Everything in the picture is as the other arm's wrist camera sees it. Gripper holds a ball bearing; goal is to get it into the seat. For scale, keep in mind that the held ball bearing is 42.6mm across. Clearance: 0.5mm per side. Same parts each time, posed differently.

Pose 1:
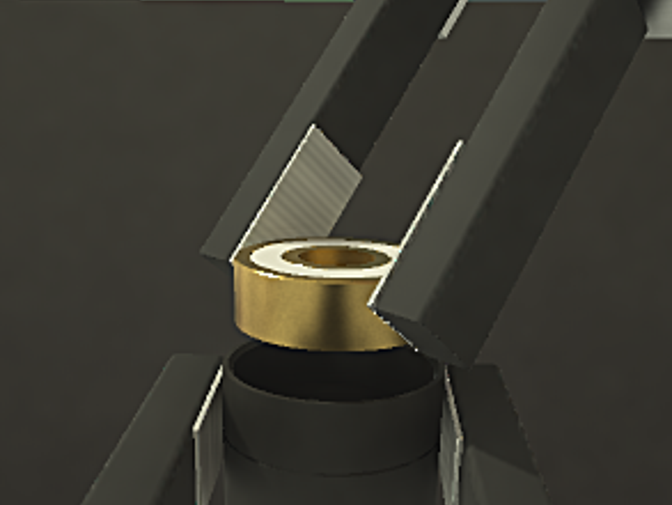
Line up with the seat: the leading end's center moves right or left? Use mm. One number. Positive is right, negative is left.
0.0
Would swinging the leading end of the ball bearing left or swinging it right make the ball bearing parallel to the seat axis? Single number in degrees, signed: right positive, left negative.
0
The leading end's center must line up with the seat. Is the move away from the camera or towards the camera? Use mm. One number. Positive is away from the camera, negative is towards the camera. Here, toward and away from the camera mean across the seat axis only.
0.0
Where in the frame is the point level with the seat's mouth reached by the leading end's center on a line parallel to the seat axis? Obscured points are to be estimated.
(334, 361)

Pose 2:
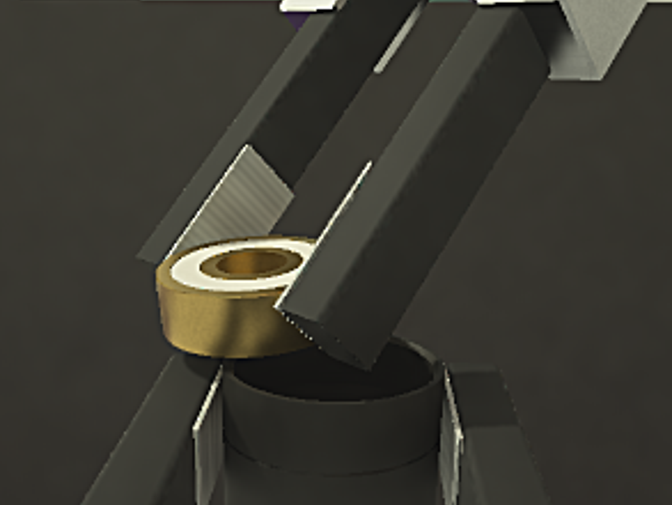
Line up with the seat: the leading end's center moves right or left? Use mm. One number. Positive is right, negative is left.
17.3
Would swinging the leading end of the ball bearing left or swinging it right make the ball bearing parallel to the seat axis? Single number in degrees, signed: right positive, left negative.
-5
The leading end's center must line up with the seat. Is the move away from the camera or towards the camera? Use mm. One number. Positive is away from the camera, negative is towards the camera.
-14.5
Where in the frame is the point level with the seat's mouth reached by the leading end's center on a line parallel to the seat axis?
(257, 339)

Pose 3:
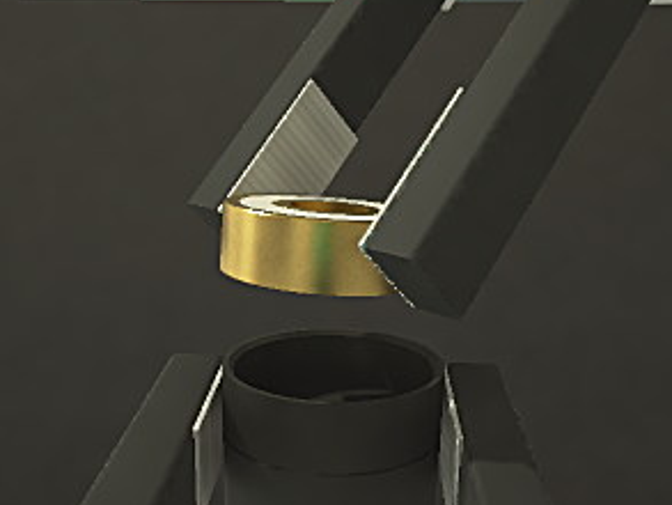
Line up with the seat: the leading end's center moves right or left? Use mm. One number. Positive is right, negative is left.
2.6
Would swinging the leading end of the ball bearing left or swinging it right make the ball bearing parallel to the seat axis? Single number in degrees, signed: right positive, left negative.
3
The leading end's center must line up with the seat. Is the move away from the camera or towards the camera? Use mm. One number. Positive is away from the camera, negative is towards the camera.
2.2
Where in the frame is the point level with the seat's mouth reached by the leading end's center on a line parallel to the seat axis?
(322, 364)

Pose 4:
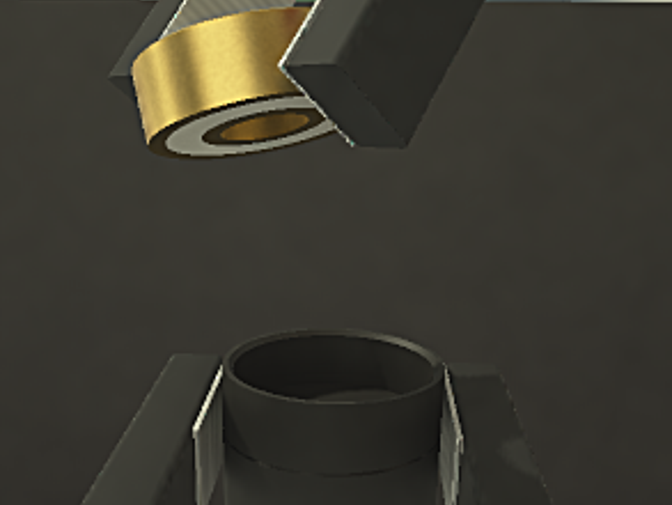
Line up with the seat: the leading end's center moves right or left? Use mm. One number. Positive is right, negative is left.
14.3
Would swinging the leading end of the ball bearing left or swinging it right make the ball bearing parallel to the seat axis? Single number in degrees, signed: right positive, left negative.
-13
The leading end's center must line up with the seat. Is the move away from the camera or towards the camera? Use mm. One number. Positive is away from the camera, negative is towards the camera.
13.6
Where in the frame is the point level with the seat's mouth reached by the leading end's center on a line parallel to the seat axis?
(265, 383)

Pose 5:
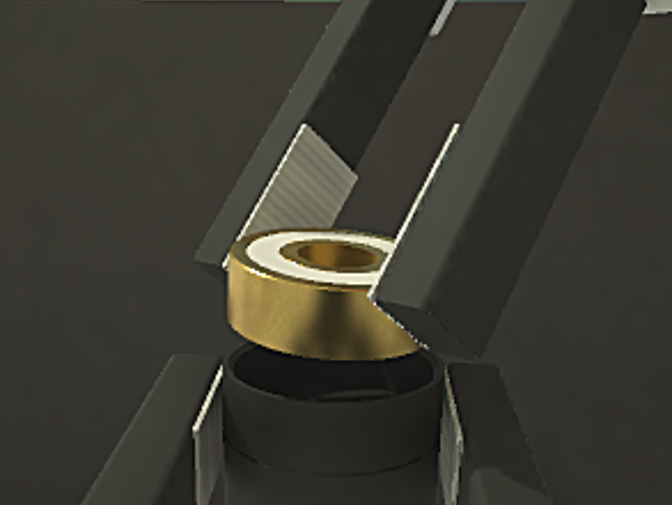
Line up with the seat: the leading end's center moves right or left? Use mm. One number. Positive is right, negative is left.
0.7
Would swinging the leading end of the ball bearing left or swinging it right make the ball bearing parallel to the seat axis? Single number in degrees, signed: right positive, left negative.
3
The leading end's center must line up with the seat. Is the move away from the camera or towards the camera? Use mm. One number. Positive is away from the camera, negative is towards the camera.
7.2
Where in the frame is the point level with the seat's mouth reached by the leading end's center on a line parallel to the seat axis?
(330, 372)

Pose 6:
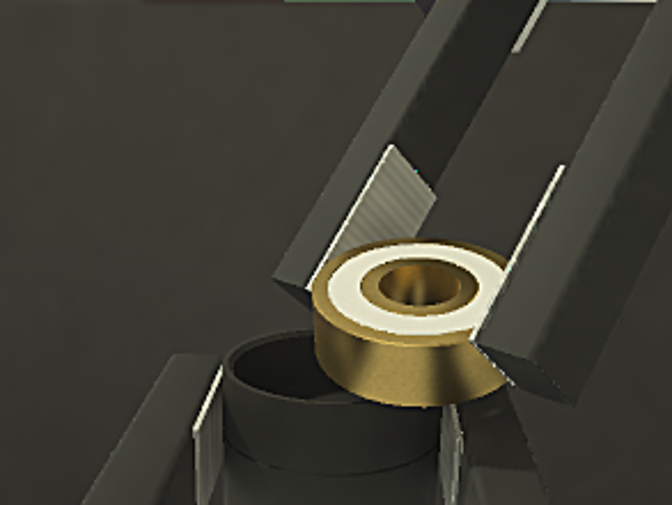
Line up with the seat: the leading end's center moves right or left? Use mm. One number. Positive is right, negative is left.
-17.7
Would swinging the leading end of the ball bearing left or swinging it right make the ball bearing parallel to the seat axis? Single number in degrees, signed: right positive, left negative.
-3
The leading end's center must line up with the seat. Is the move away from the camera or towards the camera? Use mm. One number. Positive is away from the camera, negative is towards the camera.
8.3
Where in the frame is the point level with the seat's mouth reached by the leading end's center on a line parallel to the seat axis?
(416, 378)

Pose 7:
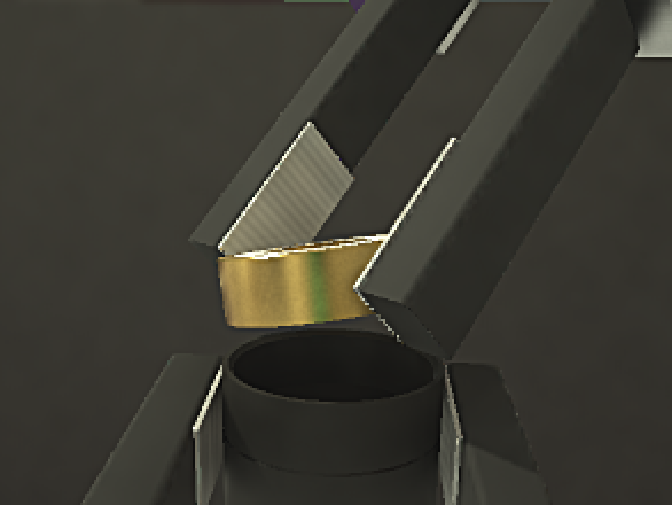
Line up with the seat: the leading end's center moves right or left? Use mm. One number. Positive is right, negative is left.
2.1
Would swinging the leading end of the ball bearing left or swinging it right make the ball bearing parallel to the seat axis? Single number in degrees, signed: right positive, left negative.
-9
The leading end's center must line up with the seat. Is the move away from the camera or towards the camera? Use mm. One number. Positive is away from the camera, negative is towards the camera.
-1.0
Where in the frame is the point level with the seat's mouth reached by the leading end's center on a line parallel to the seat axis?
(324, 359)

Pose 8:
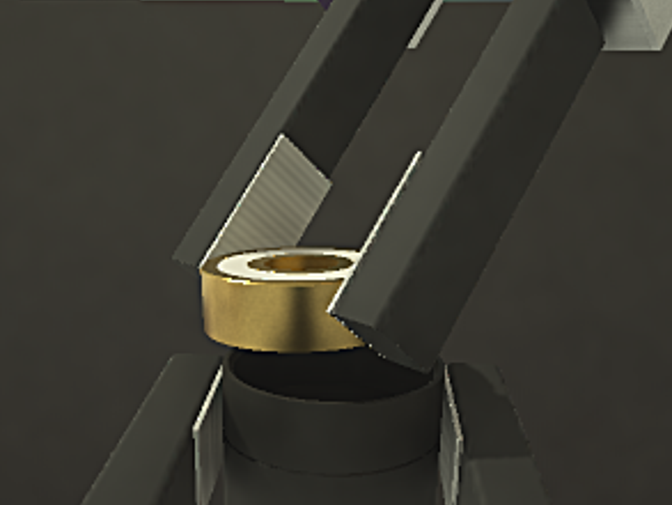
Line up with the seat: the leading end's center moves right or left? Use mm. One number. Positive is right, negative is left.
7.1
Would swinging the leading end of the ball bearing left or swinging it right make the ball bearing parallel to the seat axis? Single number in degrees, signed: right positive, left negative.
-2
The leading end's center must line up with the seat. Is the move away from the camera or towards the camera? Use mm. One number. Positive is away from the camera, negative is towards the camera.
-4.3
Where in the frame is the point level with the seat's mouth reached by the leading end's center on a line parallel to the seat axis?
(302, 354)
